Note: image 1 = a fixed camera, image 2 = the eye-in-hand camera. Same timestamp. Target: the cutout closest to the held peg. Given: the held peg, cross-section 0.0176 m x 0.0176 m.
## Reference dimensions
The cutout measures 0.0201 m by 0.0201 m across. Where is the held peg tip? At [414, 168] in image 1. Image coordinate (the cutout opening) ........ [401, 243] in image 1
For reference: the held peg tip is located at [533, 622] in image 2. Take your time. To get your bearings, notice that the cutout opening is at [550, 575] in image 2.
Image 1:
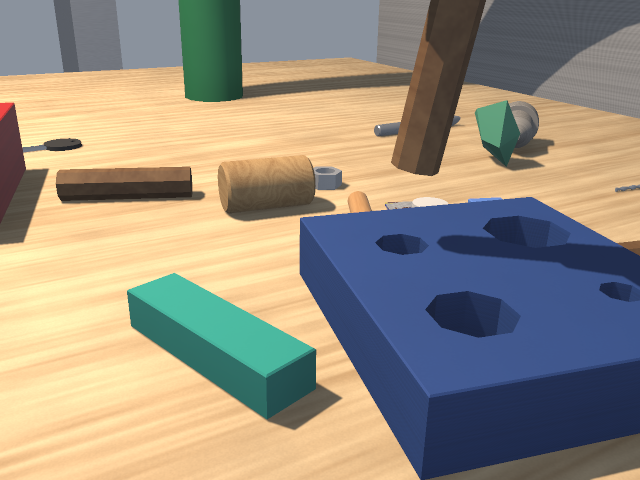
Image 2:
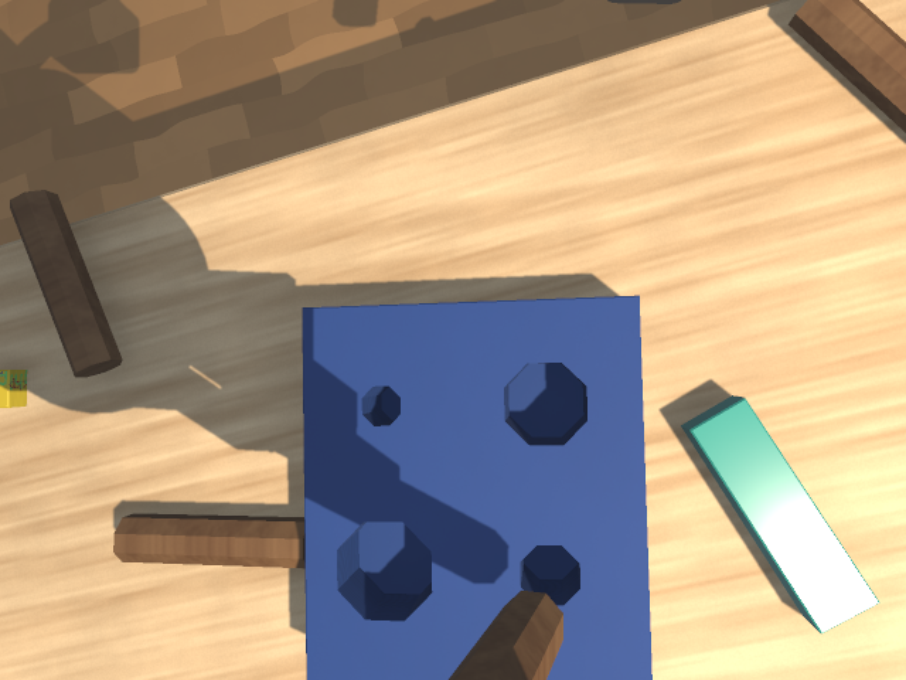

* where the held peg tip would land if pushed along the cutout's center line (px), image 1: [409, 238]
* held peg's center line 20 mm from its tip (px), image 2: [518, 648]

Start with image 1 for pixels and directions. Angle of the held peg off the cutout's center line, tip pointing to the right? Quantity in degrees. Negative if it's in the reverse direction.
-10.0

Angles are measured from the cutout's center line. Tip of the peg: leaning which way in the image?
Left
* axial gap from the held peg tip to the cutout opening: 30 mm

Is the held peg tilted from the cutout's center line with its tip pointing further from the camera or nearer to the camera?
nearer
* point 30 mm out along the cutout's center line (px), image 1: [407, 172]
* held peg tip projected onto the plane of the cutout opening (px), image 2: [535, 587]
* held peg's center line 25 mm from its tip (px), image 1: [430, 105]
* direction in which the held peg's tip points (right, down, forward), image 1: [-0.19, 0.91, 0.37]

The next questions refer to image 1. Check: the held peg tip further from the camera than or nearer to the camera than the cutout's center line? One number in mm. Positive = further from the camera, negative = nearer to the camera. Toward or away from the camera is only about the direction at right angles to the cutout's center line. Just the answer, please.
+6
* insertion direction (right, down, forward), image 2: [0.15, 0.04, 0.99]
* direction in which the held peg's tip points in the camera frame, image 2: [0.32, 0.07, 0.95]

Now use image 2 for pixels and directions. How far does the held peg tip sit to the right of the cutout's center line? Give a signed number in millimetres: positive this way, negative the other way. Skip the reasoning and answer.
-5

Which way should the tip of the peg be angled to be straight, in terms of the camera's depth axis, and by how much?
Toward the camera, 1.6°
